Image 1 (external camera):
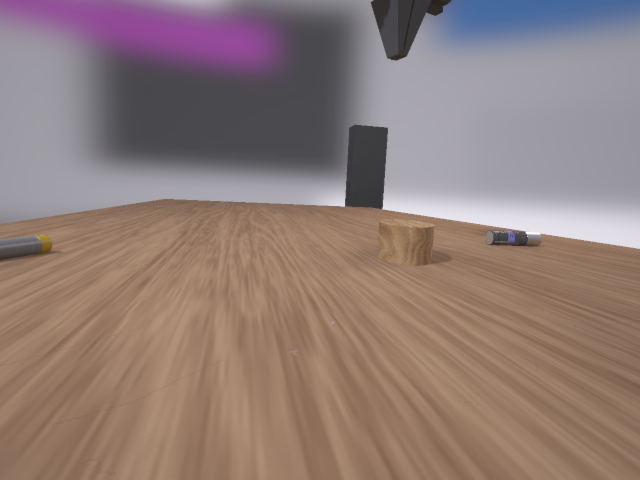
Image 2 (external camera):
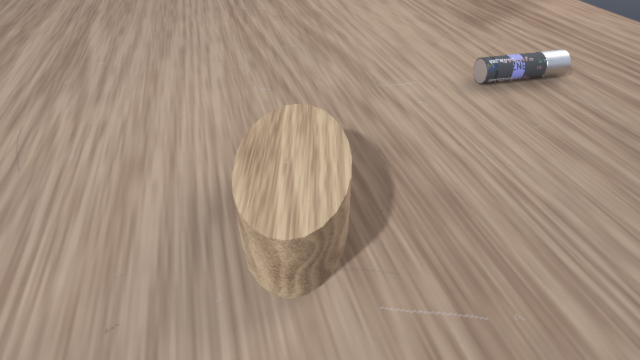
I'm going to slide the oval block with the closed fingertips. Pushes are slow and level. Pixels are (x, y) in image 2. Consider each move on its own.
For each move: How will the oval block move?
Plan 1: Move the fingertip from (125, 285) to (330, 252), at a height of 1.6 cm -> It slides, and turns counterclockwise by about 35° (seen from above).
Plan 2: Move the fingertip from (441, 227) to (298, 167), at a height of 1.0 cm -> It slides, and turns counterclockwise by about 40° (seen from above).
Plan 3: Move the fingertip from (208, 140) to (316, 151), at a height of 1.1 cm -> It slides, and turns clockwise by about 40° (seen from above).
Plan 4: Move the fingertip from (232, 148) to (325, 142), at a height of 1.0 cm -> It slides, and turns clockwise by about 35° (seen from above).
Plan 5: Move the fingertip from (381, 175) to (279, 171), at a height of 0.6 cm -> It slides, and turns counterclockwise by about 50° (seen from above).
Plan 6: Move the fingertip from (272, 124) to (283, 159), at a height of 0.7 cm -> It slides along with almost no turn.
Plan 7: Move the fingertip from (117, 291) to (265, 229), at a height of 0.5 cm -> It slides, and turns counterclockwise by about 20° (seen from above).
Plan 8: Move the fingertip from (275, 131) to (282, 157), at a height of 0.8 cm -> It slides along with almost no turn.
